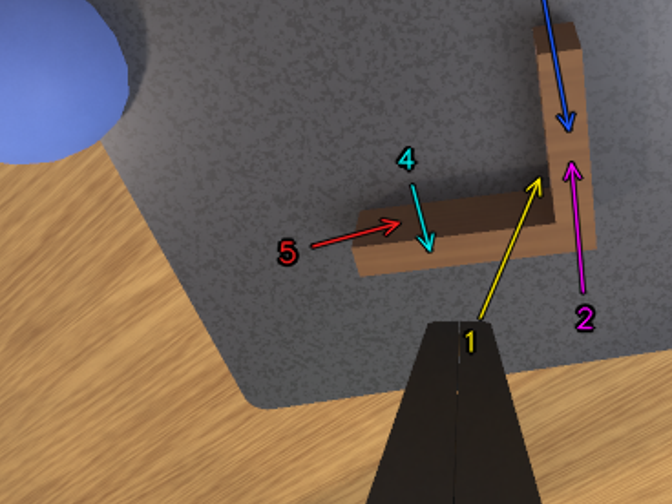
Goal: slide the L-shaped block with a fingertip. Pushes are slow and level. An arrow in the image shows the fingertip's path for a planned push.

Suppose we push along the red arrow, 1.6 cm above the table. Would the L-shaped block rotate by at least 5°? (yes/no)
no
